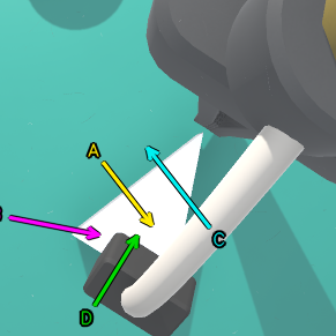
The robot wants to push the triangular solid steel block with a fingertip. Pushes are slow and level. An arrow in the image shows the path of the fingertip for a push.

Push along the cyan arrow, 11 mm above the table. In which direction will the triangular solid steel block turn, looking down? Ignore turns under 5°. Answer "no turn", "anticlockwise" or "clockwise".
anticlockwise
